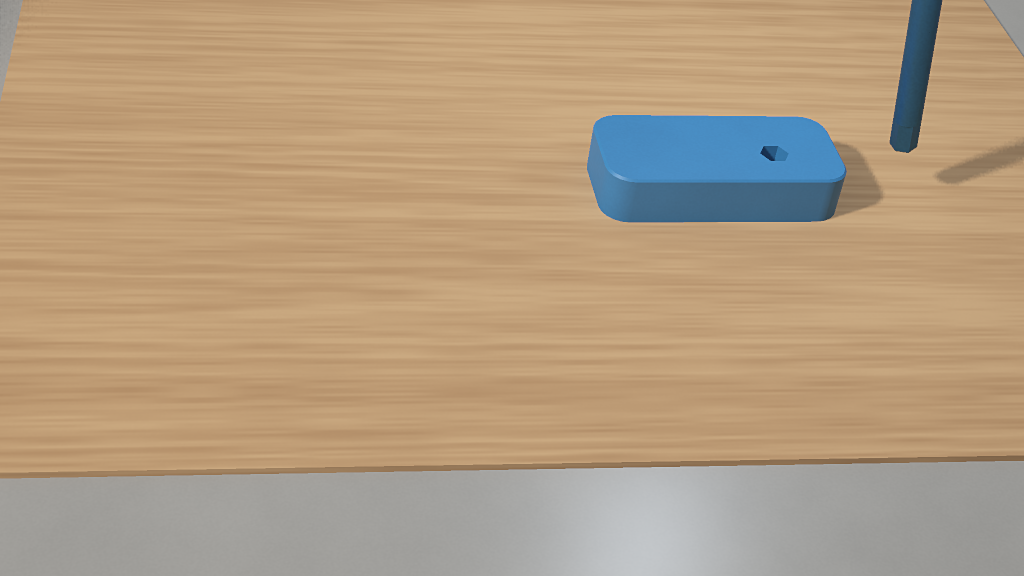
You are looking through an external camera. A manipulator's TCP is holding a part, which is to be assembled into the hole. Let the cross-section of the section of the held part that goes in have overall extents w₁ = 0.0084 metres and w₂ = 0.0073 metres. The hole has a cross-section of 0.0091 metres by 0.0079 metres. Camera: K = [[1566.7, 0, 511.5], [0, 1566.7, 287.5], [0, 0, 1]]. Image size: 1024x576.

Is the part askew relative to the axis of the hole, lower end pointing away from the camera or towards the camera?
Away
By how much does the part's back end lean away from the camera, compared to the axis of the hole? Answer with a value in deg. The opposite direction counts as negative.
-3
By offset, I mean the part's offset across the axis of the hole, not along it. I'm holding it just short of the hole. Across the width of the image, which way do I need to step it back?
To the left.
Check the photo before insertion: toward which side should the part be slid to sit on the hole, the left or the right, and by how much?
The left, 36.5 mm
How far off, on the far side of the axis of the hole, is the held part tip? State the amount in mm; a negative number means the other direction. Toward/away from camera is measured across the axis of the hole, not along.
16.4
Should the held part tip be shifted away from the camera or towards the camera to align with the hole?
Towards
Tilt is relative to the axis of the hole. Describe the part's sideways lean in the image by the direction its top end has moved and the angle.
Left, 7°
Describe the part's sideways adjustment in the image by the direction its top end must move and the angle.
Right, 7°
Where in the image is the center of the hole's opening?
(774, 153)
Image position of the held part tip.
(902, 146)
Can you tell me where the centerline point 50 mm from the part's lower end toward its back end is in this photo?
(926, 2)
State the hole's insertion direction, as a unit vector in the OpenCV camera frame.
[-0.11, 0.77, 0.63]
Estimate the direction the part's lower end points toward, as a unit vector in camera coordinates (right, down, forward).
[0.03, 0.76, 0.65]
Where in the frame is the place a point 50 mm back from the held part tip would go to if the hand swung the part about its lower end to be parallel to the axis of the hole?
(949, 2)
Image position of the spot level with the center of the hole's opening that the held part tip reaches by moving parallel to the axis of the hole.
(899, 156)
